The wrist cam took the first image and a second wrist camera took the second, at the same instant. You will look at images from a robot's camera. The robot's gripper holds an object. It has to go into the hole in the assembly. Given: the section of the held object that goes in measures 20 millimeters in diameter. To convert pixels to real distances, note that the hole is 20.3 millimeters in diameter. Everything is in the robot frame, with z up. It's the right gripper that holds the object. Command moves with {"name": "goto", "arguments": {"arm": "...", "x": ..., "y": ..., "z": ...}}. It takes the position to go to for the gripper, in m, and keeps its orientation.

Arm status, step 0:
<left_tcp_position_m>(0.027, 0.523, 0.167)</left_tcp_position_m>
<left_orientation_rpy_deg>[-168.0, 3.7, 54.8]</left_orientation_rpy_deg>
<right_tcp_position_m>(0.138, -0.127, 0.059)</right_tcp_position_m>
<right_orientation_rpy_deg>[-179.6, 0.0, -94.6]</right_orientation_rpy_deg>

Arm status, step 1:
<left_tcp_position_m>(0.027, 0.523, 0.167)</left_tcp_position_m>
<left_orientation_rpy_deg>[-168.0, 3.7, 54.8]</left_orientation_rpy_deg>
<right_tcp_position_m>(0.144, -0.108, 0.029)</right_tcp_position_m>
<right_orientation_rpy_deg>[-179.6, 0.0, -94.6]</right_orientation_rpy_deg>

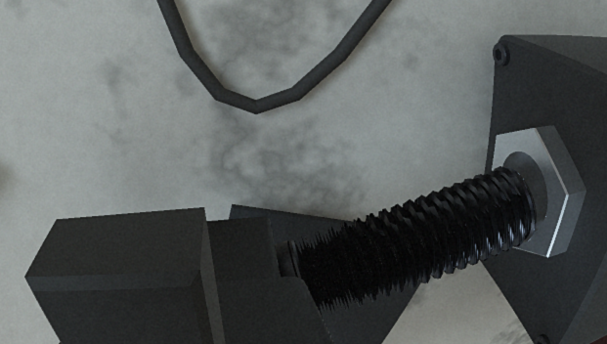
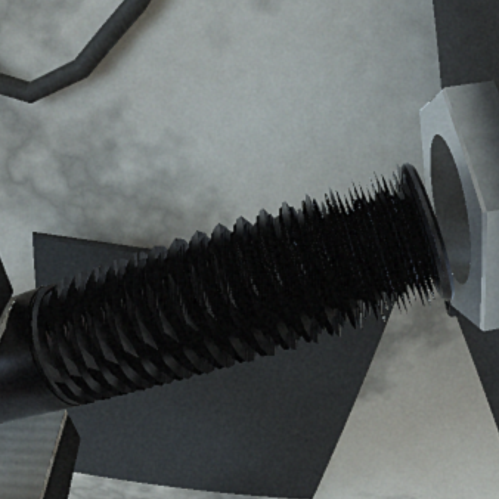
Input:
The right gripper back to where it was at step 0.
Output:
{"name": "goto", "arguments": {"arm": "right", "x": 0.138, "y": -0.127, "z": 0.059}}
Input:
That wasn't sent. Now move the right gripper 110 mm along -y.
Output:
{"name": "goto", "arguments": {"arm": "right", "x": 0.144, "y": -0.218, "z": 0.029}}
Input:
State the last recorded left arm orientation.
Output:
[-168.0, 3.7, 54.8]
